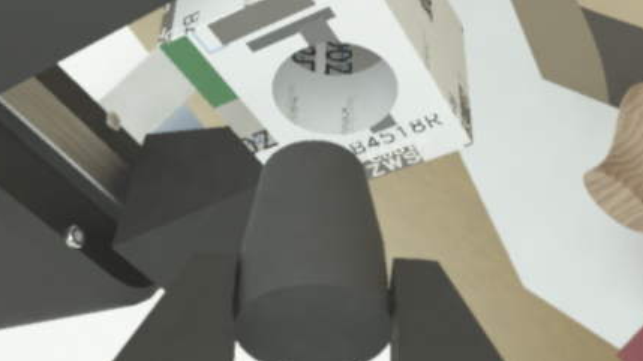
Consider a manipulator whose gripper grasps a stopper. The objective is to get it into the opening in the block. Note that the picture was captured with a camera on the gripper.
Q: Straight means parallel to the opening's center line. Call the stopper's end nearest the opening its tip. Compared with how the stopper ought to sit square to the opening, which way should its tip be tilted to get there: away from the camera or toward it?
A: Toward it

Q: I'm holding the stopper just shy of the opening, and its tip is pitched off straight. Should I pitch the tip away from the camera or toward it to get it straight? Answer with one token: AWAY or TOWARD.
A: TOWARD

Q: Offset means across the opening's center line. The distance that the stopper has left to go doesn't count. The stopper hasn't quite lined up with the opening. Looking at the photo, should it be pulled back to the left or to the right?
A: It should be pulled back to the right.

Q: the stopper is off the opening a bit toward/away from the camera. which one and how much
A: toward, 1 mm

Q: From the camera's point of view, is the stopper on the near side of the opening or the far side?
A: The near side.

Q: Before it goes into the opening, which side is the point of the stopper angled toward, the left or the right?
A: It's angled toward the left.

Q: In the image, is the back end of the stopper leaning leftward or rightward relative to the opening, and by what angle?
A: Rightward, 2°
